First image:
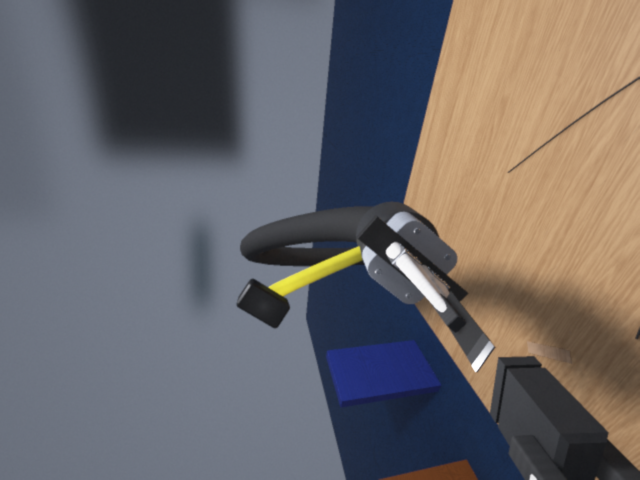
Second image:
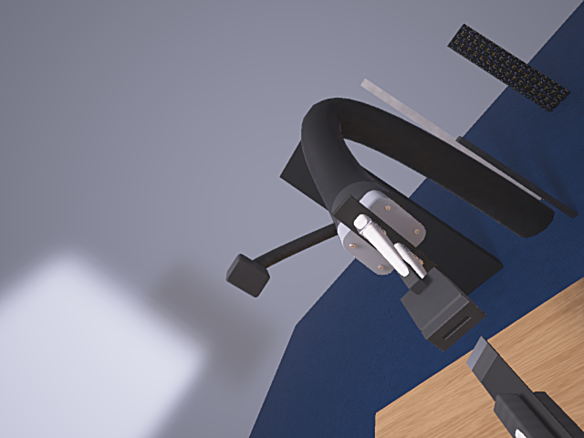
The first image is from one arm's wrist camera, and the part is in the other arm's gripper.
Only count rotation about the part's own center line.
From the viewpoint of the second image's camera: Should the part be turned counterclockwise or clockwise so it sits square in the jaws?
Counterclockwise
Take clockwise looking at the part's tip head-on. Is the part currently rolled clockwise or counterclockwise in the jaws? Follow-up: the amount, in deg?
Counterclockwise, 17°
